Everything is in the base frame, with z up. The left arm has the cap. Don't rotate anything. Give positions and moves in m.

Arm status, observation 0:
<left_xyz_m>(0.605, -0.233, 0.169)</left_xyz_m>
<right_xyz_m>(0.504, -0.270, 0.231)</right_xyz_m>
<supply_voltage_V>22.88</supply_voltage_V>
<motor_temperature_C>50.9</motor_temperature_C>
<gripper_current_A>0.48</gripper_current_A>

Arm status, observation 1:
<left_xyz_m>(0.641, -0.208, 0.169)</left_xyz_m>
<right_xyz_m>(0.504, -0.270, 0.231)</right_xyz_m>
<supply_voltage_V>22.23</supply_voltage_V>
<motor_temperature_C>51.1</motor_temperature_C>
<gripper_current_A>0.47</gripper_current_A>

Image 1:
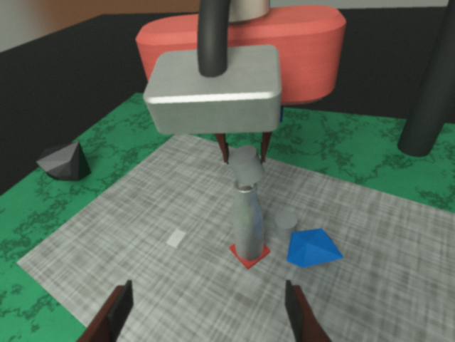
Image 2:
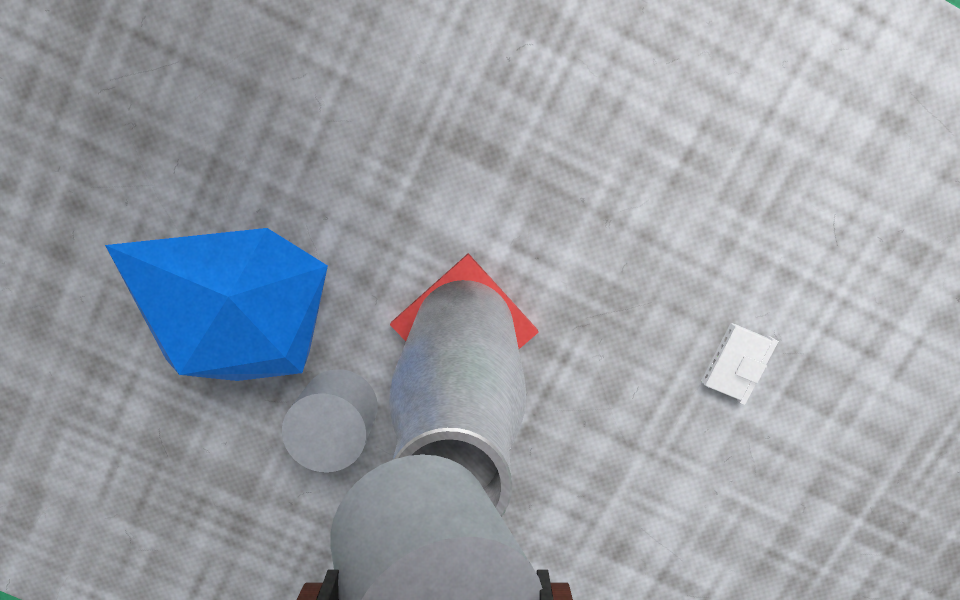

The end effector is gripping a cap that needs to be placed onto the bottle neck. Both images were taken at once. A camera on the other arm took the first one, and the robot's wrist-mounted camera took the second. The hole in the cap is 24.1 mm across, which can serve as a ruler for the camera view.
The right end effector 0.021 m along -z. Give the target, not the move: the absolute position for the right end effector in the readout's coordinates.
(0.504, -0.270, 0.210)
